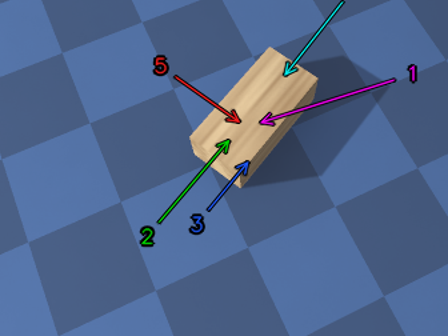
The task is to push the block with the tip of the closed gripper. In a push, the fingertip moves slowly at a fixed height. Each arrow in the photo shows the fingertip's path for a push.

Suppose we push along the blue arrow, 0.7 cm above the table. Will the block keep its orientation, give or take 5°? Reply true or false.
false
